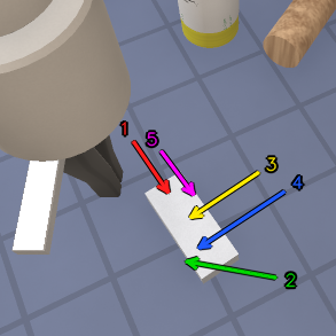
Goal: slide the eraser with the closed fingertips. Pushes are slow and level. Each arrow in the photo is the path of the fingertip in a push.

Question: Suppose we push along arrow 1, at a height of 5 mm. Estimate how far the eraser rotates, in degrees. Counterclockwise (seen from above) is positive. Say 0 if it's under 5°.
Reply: 0
